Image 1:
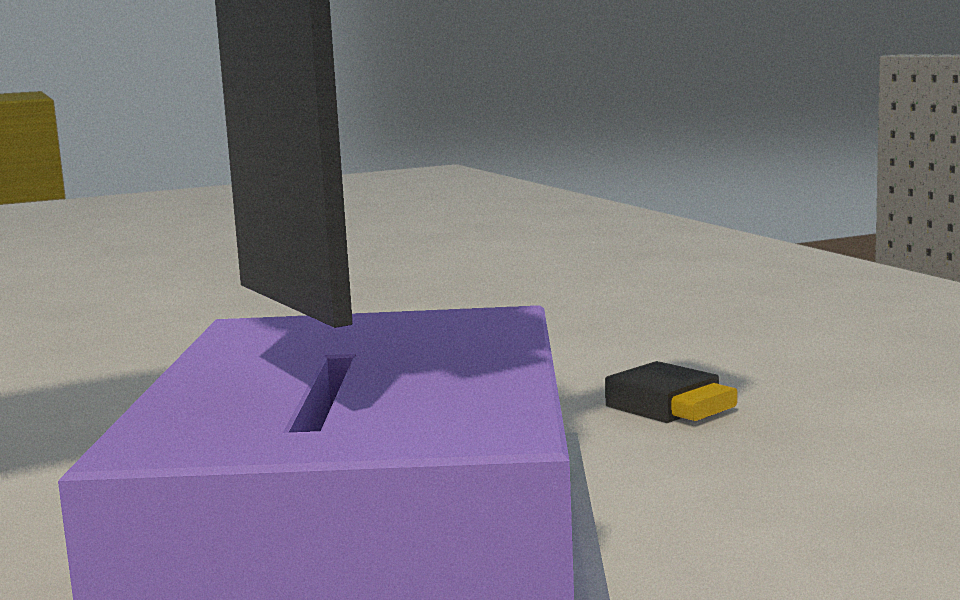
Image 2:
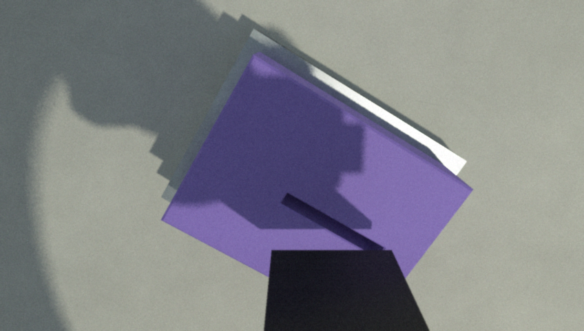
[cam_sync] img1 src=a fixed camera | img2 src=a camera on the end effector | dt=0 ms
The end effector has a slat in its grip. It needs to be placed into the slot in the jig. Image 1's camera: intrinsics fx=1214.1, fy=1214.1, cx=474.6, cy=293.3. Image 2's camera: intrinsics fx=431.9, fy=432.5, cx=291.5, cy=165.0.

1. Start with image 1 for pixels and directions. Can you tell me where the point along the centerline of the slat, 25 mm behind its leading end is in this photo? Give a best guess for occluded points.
(282, 183)
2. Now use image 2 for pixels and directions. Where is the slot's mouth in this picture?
(333, 226)
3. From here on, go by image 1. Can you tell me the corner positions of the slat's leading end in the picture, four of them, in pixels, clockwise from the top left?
(240, 285), (257, 283), (352, 325), (334, 328)
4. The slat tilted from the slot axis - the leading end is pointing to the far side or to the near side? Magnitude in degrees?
0°
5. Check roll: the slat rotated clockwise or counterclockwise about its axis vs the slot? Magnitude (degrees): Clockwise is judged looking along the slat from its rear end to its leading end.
31° counterclockwise
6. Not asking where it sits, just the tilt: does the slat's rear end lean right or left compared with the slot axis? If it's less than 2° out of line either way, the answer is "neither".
neither
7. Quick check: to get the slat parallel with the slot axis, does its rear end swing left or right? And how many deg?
0°
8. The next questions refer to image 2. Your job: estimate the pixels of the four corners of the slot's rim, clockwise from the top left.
(287, 193), (384, 248), (377, 257), (280, 203)
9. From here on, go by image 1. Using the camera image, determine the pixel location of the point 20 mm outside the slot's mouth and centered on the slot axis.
(316, 296)
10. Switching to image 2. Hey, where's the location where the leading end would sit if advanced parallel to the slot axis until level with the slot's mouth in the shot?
(328, 234)
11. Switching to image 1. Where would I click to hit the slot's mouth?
(323, 389)
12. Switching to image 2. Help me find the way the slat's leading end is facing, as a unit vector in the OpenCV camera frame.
[0.00, -0.28, 0.96]
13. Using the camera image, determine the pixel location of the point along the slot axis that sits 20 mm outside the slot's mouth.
(337, 245)
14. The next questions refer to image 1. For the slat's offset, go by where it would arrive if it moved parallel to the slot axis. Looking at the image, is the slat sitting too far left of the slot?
Yes
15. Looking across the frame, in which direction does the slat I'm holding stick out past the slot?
To the left.
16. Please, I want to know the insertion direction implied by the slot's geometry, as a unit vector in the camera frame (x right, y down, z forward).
[0.05, 0.98, 0.21]
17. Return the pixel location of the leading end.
(292, 303)
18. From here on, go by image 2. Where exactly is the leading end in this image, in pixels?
(331, 253)
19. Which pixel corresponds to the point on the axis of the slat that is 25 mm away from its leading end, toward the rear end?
(337, 285)
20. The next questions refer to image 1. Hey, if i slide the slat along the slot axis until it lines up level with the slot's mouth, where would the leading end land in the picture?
(299, 390)
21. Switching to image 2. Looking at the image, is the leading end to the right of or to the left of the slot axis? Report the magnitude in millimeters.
3.3 mm left
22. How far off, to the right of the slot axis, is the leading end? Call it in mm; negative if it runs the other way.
-3.3
